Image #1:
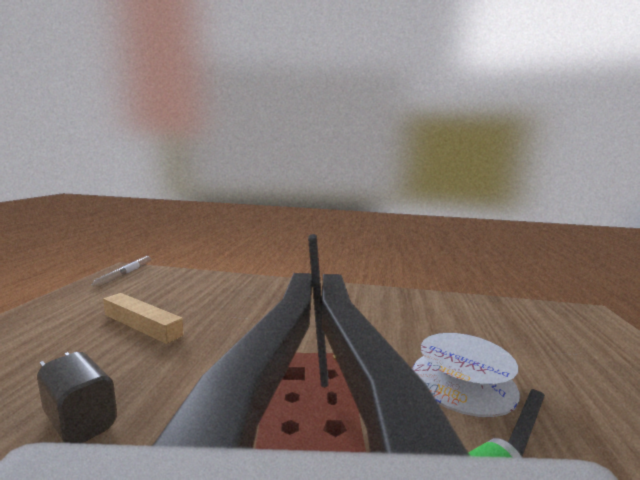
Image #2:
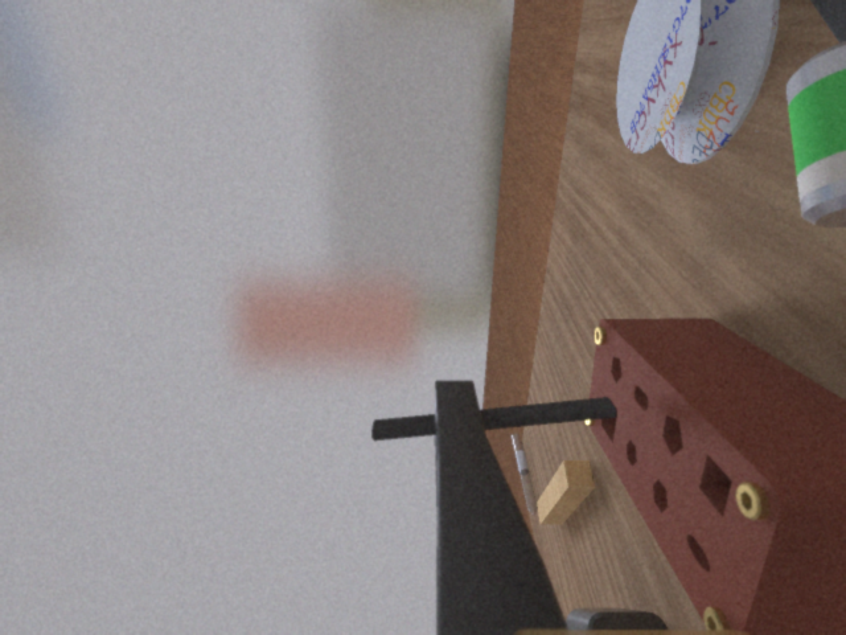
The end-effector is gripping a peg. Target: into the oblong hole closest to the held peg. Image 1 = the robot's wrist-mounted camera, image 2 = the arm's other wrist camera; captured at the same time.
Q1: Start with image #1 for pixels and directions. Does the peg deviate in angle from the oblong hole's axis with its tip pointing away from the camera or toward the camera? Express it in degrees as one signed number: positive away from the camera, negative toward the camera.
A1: +0.5
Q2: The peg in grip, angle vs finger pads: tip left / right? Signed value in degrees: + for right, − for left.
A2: +6.3
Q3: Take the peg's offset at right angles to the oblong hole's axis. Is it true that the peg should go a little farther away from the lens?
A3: No
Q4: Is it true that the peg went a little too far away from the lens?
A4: Yes
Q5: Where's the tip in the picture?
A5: [324, 382]
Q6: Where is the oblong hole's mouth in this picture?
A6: [332, 397]
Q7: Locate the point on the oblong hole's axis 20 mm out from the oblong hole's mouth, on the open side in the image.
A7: [334, 360]
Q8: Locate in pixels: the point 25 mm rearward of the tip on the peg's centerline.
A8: [320, 335]
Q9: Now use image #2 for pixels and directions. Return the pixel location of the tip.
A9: [613, 406]
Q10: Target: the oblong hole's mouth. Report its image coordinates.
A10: [640, 398]
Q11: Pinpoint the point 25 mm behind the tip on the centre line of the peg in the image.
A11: [528, 415]
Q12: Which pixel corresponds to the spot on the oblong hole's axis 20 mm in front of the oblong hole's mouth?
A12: [572, 398]
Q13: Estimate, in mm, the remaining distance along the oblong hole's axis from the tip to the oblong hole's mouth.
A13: 7.0 mm
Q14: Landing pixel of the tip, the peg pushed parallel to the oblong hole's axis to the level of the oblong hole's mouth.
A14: [636, 406]
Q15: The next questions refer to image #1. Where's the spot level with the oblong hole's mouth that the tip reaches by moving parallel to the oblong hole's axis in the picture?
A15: [324, 395]
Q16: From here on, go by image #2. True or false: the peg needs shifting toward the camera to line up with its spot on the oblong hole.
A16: True
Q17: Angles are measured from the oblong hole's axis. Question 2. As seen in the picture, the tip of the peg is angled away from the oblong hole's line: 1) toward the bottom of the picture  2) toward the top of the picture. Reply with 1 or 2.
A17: 2
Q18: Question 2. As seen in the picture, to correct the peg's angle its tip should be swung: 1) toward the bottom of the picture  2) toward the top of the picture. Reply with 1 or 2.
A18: 1
